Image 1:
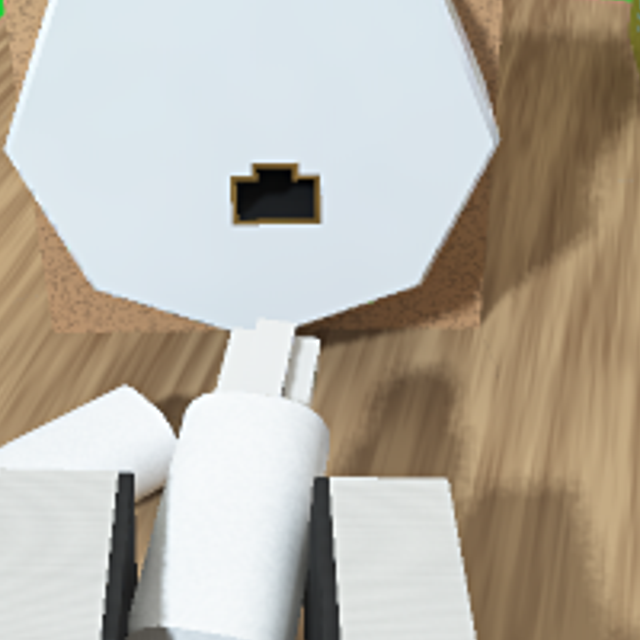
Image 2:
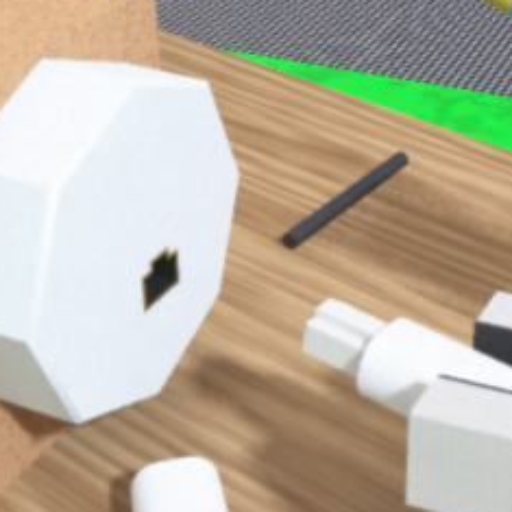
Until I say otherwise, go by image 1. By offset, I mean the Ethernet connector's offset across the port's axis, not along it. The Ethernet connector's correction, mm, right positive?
-0.8 mm

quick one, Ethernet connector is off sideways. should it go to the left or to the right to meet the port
to the left

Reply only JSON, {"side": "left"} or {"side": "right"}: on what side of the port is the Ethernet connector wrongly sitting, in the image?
{"side": "right"}

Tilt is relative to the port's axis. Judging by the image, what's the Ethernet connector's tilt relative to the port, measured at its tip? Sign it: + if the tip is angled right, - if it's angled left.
7°

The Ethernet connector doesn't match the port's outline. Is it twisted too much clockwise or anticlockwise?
clockwise

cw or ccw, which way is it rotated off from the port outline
cw

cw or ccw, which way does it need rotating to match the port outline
ccw

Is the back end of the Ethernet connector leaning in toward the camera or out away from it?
away

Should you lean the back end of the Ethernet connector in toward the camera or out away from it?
toward

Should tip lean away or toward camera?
away
